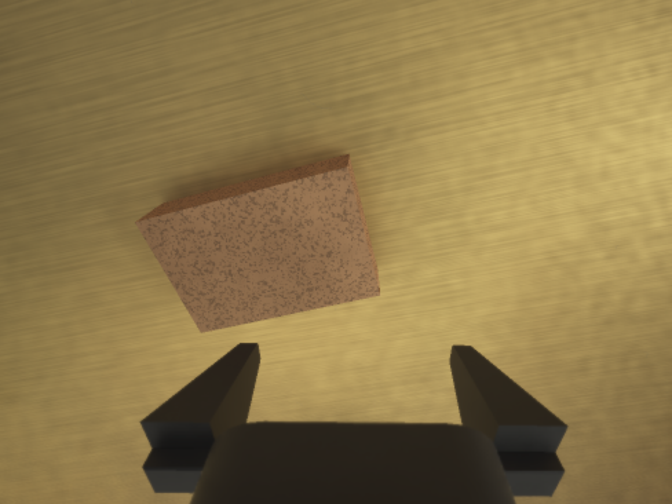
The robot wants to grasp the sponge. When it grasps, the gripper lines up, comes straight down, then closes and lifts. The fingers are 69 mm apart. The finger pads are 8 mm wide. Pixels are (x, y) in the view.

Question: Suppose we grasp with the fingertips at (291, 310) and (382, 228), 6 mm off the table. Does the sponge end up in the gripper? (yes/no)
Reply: no
